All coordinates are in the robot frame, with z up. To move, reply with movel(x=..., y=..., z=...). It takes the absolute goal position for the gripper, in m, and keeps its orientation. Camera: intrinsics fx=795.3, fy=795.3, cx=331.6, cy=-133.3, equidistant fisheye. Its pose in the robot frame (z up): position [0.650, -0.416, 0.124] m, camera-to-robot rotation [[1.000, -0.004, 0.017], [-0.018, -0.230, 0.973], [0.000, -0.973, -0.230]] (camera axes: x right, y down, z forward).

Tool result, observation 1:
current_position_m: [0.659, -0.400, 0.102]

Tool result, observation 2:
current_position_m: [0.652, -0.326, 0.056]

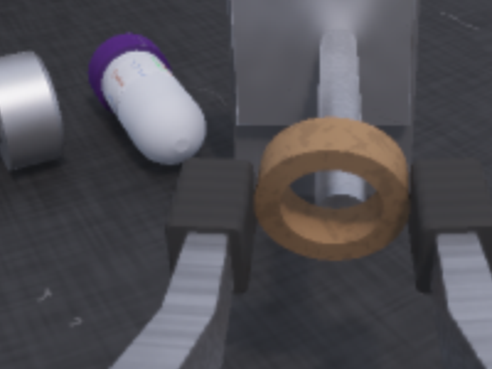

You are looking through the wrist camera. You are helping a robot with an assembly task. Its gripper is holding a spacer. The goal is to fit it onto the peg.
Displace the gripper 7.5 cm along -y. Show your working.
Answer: Now at [0.652, -0.326, 0.056]
Move by [0.000, -0.075, 0.000]
x: 0.652 + 0.000 = 0.652
y: -0.326 - 0.075 = -0.401
z: 0.056 + 0.000 = 0.056
So: movel(x=0.652, y=-0.401, z=0.056)
